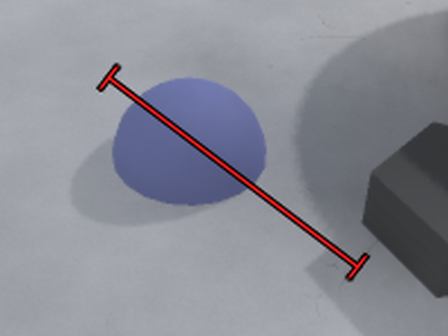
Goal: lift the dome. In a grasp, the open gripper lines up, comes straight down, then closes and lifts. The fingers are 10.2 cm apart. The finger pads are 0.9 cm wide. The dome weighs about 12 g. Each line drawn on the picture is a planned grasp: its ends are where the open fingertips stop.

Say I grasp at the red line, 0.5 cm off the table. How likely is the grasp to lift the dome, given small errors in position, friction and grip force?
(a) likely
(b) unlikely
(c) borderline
a
